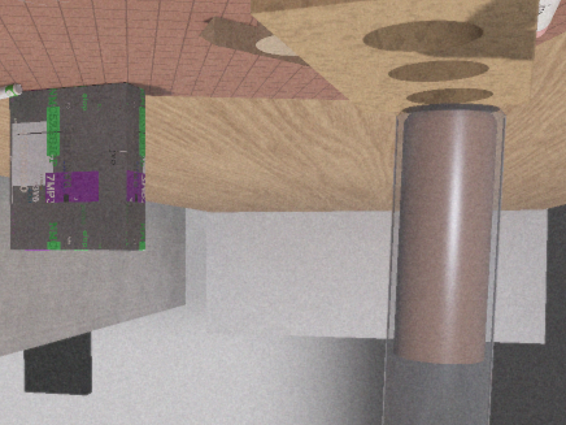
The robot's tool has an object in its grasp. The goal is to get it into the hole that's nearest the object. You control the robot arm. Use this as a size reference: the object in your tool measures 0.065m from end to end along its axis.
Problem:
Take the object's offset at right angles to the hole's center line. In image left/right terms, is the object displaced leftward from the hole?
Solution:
No
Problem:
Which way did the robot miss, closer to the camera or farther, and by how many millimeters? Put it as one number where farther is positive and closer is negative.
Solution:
+5.8 mm
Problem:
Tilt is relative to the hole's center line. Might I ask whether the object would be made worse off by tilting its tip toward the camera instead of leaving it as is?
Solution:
Yes
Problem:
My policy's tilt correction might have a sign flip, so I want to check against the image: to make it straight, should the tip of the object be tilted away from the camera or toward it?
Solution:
The tip should be tilted away from the camera.
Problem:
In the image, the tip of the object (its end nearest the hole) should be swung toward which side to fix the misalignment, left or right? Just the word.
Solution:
left
